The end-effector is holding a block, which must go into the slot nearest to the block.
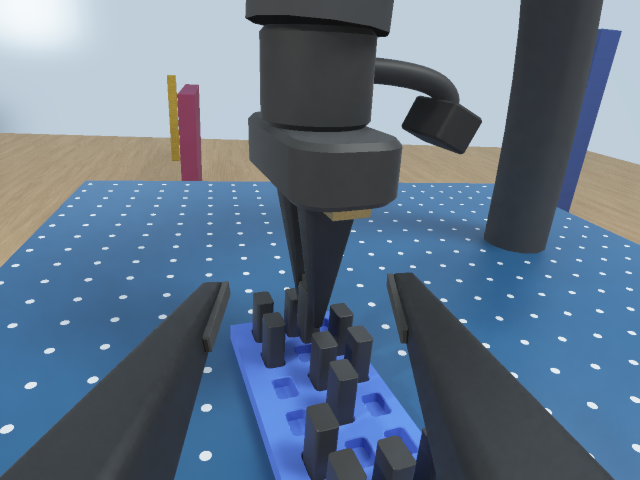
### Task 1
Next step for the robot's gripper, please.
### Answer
It's lined up and straight, so guide it straight in.
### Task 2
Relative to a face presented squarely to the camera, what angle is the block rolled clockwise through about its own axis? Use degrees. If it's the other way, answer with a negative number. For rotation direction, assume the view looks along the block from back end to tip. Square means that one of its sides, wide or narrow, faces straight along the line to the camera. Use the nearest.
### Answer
-21
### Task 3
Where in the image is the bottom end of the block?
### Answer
[307, 335]
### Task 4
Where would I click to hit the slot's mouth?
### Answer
[306, 352]
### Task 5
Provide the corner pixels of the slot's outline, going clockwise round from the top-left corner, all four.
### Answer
[293, 346], [310, 343], [319, 358], [301, 362]
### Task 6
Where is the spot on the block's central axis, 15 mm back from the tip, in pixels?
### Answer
[308, 317]
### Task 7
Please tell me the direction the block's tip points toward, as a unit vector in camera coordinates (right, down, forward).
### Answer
[-0.07, 0.93, 0.37]
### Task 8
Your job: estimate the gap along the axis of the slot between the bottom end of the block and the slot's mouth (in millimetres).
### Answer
14
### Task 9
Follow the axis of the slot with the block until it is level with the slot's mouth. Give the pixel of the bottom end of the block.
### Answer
[306, 352]
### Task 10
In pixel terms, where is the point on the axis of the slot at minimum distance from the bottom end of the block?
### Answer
[307, 335]
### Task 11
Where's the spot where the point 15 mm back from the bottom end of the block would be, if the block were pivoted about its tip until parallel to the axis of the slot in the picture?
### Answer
[308, 317]
